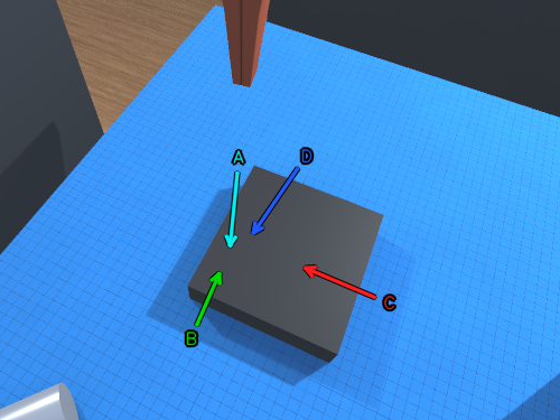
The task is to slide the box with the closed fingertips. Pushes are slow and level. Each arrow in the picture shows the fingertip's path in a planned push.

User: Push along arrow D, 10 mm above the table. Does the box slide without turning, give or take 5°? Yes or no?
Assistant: No
